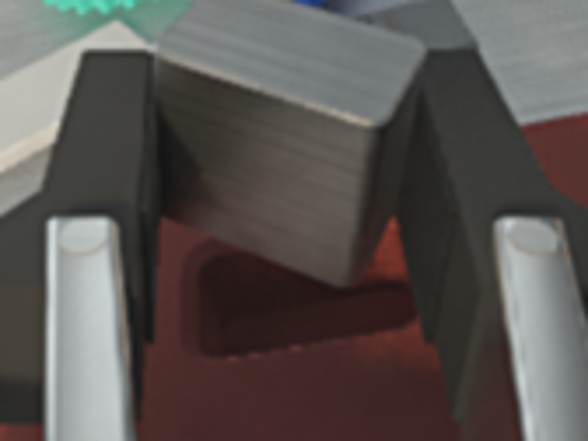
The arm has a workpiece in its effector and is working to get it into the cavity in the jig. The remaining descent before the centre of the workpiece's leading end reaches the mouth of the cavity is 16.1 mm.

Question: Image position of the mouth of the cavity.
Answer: (299, 279)
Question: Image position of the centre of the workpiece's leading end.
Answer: (276, 209)
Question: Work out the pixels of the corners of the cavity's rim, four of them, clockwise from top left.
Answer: (194, 249), (397, 212), (421, 315), (193, 353)
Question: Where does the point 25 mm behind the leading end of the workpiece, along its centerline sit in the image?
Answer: (289, 60)
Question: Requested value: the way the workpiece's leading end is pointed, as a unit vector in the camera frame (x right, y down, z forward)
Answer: [-0.01, 0.78, 0.63]
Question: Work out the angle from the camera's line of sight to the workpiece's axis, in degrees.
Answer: 44°
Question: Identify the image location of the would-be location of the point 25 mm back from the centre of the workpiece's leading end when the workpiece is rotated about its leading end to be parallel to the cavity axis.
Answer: (232, 56)
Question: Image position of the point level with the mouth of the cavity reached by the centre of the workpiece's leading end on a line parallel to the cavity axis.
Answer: (300, 291)
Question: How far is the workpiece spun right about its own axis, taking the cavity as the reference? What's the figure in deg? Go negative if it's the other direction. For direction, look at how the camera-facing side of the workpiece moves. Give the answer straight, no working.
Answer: -27
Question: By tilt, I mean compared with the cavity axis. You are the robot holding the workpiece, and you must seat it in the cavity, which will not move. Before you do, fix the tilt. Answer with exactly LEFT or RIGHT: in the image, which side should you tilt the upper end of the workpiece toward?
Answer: LEFT
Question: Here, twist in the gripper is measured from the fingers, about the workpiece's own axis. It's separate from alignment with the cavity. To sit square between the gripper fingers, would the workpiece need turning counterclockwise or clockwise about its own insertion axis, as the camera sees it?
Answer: Counterclockwise
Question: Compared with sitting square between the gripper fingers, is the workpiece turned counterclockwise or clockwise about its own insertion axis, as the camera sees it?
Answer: Clockwise
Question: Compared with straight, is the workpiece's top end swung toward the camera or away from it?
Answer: The top end is swung toward the camera.
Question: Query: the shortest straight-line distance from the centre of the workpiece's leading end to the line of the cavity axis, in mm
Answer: 2.3 mm
